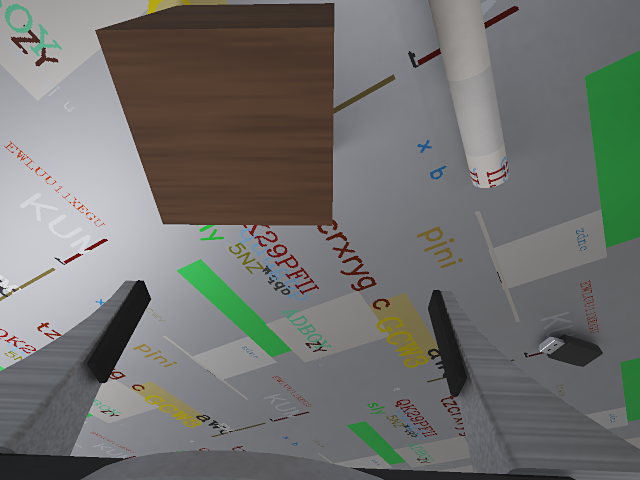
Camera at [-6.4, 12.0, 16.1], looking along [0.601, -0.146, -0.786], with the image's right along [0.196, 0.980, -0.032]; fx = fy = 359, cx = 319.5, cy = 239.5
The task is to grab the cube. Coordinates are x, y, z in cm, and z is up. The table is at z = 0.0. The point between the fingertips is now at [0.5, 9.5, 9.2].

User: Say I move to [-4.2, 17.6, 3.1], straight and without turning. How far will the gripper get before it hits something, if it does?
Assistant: About 6.1 cm

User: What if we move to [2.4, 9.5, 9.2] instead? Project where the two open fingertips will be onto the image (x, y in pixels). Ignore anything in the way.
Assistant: [178, 332] and [430, 340]

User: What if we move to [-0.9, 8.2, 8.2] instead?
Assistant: [98, 233] and [375, 241]
